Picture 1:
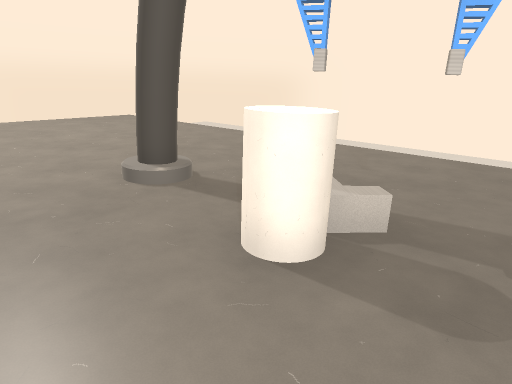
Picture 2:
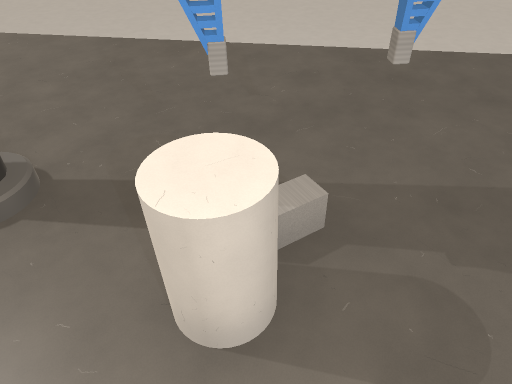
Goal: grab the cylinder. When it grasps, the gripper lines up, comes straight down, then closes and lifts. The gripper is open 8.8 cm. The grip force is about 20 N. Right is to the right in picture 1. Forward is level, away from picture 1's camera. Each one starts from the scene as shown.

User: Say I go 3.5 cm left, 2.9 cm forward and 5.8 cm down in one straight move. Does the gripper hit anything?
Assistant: No.

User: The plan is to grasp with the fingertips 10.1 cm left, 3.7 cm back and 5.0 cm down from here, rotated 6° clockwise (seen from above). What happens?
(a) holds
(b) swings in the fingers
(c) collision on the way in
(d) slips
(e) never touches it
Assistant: c

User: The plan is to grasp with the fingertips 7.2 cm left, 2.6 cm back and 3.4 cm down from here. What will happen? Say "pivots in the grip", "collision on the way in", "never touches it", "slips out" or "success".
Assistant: success

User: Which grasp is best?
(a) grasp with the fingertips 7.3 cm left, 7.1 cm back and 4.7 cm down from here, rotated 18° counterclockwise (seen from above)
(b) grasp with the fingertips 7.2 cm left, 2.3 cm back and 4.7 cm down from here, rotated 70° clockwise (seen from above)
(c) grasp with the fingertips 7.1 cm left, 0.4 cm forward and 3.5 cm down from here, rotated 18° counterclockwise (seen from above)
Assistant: (b)

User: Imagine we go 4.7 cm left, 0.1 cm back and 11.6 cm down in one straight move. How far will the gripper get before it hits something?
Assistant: About 8.9 cm

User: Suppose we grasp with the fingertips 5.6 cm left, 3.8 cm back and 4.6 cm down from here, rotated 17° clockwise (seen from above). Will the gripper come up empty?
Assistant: Yes

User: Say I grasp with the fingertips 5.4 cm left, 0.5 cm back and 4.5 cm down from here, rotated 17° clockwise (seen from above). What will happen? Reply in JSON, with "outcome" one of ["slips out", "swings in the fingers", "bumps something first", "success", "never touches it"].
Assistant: {"outcome": "slips out"}

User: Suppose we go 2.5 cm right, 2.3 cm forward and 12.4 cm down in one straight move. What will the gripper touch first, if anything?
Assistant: The Z-shaped steel block

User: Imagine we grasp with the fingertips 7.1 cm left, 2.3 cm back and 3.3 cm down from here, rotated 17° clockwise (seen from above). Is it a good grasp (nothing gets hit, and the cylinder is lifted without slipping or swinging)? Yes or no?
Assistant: Yes

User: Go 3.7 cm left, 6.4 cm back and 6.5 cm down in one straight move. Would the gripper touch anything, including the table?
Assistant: Yes

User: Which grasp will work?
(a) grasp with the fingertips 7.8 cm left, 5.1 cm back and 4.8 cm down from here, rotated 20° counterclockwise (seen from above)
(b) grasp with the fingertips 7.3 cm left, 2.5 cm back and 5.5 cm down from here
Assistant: (b)

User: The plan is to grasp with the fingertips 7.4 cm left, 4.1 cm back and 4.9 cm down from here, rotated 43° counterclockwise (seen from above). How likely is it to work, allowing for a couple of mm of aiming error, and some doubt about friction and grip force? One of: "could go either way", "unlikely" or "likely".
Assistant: could go either way
